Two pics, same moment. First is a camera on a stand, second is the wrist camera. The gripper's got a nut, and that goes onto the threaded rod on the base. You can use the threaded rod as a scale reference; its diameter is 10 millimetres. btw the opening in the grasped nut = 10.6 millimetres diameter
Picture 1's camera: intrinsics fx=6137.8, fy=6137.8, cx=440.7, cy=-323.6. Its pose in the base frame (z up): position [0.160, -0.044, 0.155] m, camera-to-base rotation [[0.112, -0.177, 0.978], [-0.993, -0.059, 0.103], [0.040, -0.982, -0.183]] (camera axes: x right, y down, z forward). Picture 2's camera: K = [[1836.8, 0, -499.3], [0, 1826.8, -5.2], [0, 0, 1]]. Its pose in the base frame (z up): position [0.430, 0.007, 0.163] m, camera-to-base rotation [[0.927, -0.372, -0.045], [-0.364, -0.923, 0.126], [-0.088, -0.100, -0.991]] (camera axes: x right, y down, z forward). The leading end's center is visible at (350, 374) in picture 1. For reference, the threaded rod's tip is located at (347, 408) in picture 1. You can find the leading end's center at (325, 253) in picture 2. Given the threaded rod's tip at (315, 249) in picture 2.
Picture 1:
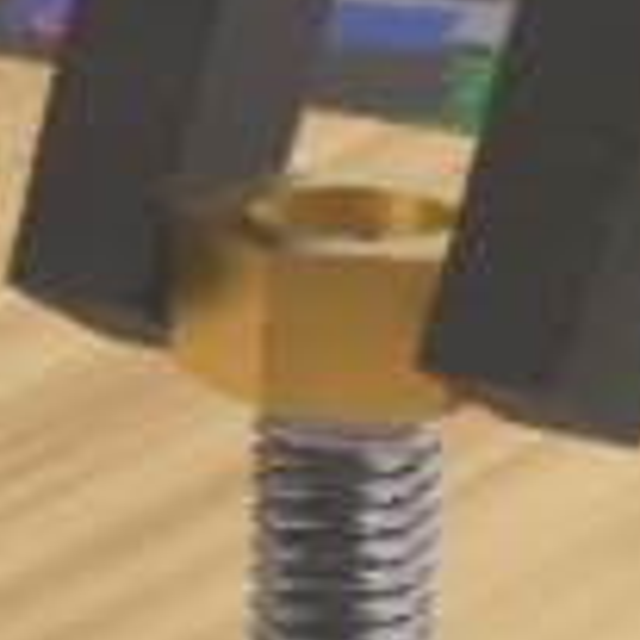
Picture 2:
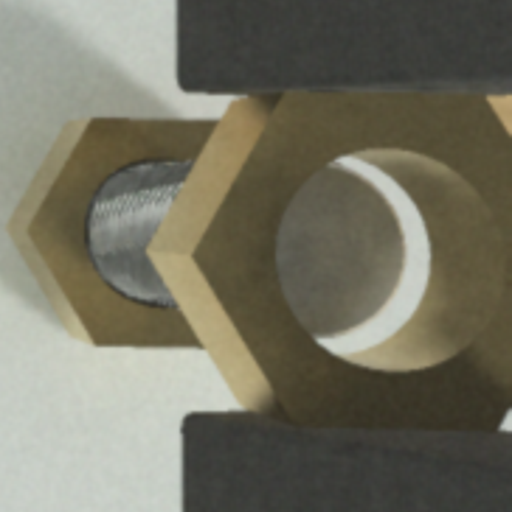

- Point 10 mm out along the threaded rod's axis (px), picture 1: (355, 220)
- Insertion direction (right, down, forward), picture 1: [-0.04, 0.98, 0.18]
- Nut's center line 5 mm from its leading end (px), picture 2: (361, 256)
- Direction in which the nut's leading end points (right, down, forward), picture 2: [0.08, 0.11, 0.99]
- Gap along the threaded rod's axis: 1.9 mm
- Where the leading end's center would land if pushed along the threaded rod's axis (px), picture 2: (312, 251)
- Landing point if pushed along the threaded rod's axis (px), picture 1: (349, 410)
